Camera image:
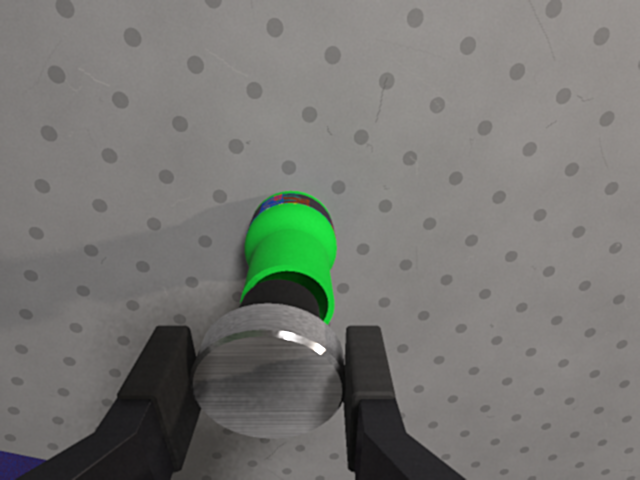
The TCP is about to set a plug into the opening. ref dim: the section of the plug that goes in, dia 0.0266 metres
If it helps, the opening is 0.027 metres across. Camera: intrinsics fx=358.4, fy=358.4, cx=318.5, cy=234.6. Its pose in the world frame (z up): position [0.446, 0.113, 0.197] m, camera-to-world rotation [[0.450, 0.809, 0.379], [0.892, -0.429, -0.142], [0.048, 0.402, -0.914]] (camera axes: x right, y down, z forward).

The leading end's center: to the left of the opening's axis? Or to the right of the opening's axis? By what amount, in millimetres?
left, 2.4 mm

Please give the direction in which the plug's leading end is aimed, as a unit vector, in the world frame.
[-0.04, 0.07, -1.00]

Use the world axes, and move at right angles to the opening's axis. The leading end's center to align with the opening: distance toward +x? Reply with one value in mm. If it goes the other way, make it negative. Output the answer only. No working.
3.7

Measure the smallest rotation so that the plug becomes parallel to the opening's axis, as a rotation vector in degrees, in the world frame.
[-4, -2, 0]

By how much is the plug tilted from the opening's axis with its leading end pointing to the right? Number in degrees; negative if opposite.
2.3

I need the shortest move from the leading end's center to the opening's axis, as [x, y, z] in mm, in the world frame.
[3.7, 0.6, 0.0]

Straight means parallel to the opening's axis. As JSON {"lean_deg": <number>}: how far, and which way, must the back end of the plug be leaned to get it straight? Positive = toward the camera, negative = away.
{"lean_deg": 4.1}

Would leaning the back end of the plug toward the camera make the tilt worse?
No

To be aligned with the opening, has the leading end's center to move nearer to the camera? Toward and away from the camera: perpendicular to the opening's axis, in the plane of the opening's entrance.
no

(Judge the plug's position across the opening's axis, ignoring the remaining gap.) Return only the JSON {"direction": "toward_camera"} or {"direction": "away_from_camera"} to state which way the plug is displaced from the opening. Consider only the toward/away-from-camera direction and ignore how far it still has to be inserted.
{"direction": "toward_camera"}
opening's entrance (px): [287, 306]
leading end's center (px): [279, 311]
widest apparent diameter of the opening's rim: 82 px
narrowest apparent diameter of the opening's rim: 68 px
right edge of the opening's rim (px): [328, 308]
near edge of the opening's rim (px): [290, 270]
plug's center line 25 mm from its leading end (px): [270, 377]
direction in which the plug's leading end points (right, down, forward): [0.00, -0.46, 0.89]

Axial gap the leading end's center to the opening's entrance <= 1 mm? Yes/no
no
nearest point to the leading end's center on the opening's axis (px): [287, 319]
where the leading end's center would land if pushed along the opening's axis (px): [281, 298]
